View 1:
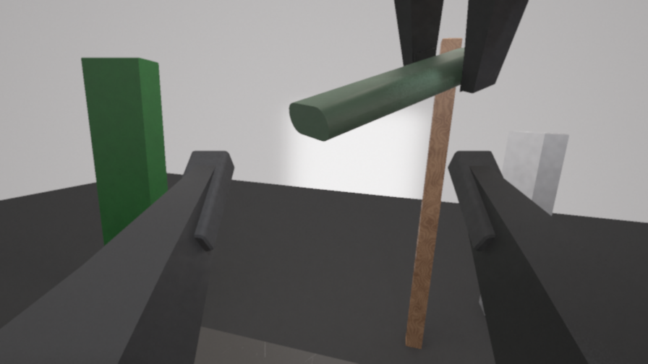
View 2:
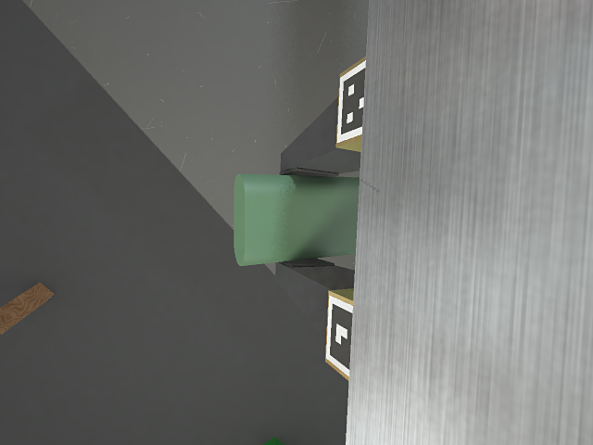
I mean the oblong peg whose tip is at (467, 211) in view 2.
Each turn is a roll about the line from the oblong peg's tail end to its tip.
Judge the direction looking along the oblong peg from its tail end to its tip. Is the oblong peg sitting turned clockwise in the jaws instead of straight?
Yes
